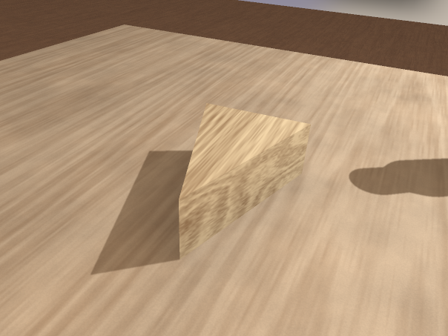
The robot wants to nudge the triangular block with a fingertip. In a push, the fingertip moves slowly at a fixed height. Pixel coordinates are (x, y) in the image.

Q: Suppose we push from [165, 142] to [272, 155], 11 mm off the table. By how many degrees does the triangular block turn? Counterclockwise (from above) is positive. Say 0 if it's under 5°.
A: -56
